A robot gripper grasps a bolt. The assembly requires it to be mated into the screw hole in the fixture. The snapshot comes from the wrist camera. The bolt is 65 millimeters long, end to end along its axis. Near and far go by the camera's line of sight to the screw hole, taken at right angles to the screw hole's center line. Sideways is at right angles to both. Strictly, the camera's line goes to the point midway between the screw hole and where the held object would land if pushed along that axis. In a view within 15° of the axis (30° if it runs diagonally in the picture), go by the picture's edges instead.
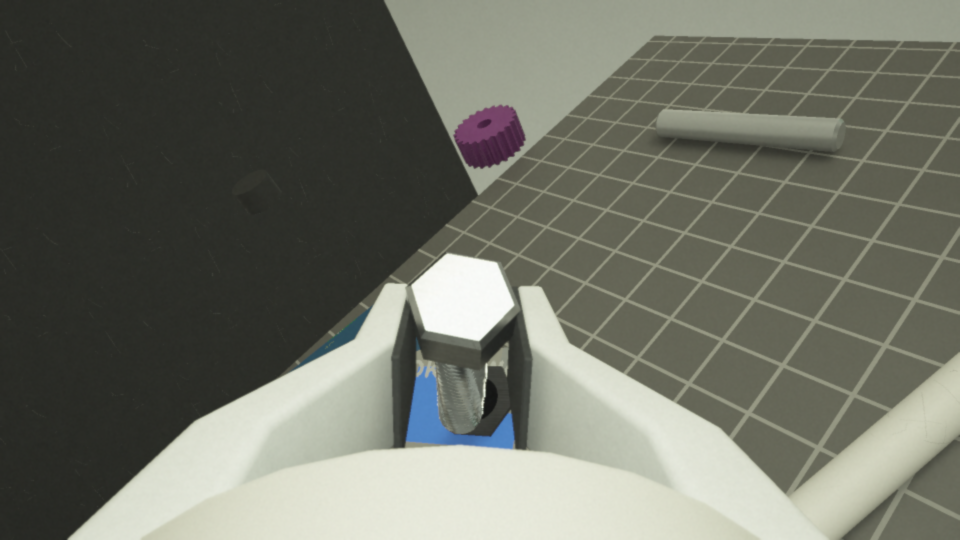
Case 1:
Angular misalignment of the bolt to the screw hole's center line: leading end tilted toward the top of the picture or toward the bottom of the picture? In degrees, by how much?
down, 16°
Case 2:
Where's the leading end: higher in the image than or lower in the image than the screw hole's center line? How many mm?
lower, 6.2 mm
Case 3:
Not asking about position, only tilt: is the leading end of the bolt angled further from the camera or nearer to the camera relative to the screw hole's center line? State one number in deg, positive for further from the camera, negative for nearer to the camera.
22
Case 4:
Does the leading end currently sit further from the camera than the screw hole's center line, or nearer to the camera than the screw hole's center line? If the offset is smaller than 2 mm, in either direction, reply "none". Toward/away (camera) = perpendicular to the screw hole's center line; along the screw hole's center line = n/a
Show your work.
Leading end at [460, 413], screw hole at [477, 398]
Gap along the axis ≈ 10.4 mm
Pushed straight in, it lands at [476, 426]
Its miss has a component of 16.0 px nearer to the camera
Scale that way ≈ 2.93 px/mm
Offset = 16.0 / 2.93 = 5.5 mm
Final answer: nearer
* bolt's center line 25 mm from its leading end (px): [460, 379]
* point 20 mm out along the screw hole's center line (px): [445, 372]
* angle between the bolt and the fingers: 53°
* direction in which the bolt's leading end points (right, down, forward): [-0.03, 0.54, 0.84]
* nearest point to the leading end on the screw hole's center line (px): [461, 385]
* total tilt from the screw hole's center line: 27°
